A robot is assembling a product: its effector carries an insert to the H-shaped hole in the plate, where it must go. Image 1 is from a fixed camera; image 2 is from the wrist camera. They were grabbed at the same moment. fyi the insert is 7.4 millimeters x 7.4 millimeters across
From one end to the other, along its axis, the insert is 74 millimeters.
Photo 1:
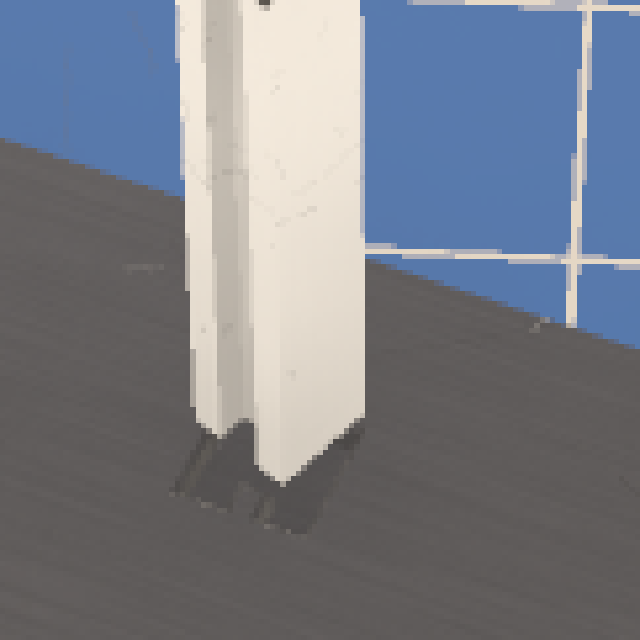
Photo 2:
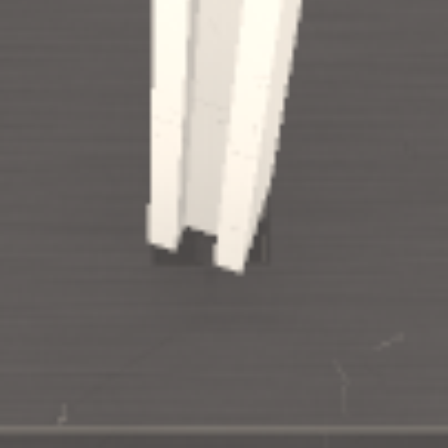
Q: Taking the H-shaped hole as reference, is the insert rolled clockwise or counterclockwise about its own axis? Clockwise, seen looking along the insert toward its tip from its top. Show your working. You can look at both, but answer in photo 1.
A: Across its tip, its midline runs from (236,383) to (324,448)
Matched to the H-shaped hole, that would run from (225,396) to (335,434)
So it's rolled about 19° clockwise
Final answer: clockwise
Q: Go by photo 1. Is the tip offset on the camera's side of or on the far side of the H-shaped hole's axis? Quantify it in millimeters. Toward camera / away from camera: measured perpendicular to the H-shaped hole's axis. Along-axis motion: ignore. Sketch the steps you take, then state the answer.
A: Photo 1: tip at (280,415), H-shaped hole at (269,460)
Photo 2: tip at (209,213), H-shaped hole at (210,208)
Let g be the gap along the axis, d the offset away from photo 1's camera, and s the offset to the right in photo 1
s ≈ 0.8 mm
In photo 1 it looks 2.6 mm out along the axis: 0.6 g + 0.8 d = 2.6
In photo 2 it looks -0.4 mm out along the axis: 0.33 g - 0.8 d - 0.5 s = -0.4
Solving: g = 2.8 mm, d = 1.2 mm
Final answer: far side, 1.2 mm
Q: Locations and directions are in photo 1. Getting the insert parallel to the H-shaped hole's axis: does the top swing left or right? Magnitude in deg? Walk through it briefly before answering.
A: Tip at (280,415)
30 mm back along its center line: (271,95)
If it were straight, that would be at (271,95)
The difference has a component of 0.0 px right
At about 17.47 px/mm, that's 0.0 / 17.47 = 0.0 mm
Its top leans asin(0.0 / 30) = 0° that way
Final answer: 0°
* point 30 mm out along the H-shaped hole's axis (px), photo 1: (259,143)
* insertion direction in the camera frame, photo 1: [0.00, 0.71, 0.70]
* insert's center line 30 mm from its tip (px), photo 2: (225,58)
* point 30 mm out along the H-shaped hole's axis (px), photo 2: (225,55)
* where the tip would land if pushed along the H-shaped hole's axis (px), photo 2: (208,225)
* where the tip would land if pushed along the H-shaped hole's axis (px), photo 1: (281,444)
